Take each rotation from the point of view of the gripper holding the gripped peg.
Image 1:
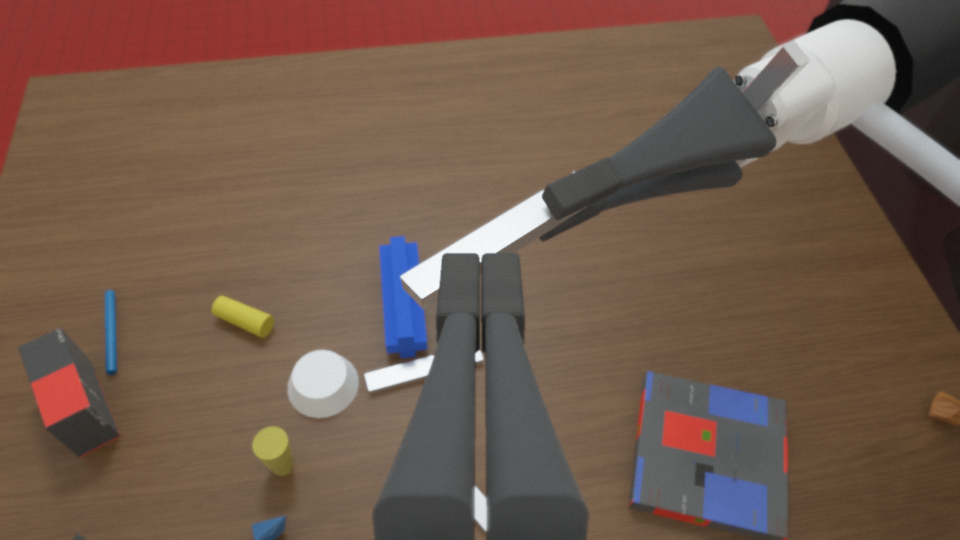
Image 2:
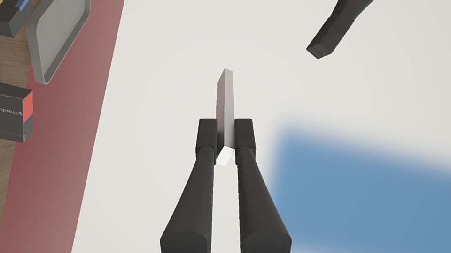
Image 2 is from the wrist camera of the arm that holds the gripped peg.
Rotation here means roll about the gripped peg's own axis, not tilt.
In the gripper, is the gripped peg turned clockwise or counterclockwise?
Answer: clockwise
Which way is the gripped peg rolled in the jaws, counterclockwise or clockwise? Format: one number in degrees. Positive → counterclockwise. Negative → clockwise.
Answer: -24
